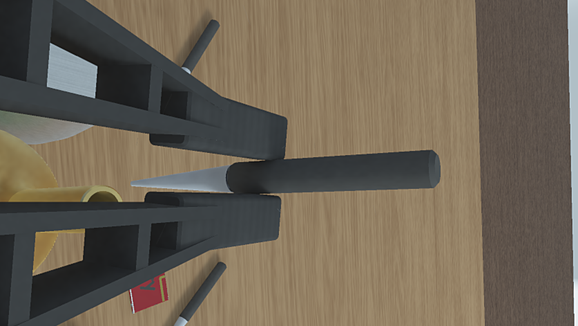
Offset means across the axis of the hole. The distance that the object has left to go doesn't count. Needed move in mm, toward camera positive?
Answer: 6.0 mm
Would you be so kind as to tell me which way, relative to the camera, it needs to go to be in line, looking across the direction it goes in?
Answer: Toward the camera
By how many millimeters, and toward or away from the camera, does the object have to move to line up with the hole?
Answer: 6.0 mm toward the camera.
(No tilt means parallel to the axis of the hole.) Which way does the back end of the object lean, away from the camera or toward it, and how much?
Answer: Away from the camera, 5 degrees.
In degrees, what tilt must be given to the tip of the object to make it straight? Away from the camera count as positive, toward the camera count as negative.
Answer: +5°
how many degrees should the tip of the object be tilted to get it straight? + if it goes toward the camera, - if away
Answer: -5°
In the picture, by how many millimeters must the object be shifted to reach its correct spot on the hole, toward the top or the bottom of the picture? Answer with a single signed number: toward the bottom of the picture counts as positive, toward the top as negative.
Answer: +6.4 mm
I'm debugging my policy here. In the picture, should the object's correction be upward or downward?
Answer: Downward
